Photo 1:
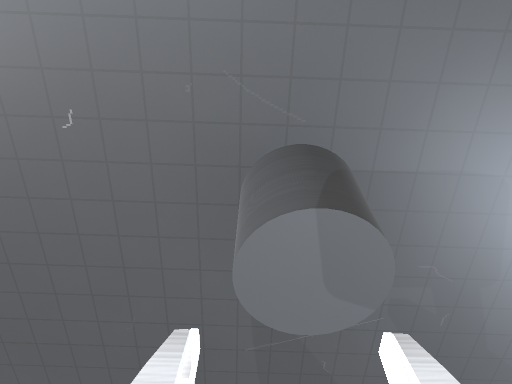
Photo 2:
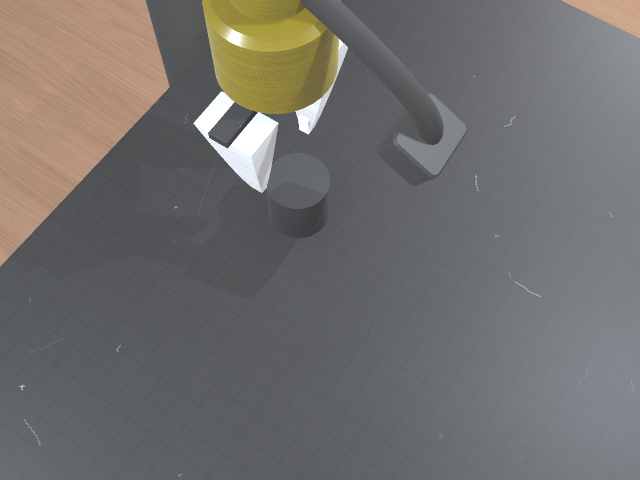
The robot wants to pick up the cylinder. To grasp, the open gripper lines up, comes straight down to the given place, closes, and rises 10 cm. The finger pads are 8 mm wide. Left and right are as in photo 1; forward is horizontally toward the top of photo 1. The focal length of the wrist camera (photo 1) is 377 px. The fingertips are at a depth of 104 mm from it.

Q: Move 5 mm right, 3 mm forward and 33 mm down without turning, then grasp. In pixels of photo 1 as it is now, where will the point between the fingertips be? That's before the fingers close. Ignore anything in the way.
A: (298, 258)

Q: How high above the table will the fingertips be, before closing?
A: 20 mm

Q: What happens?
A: It's held firmly, and lifts cleanly.
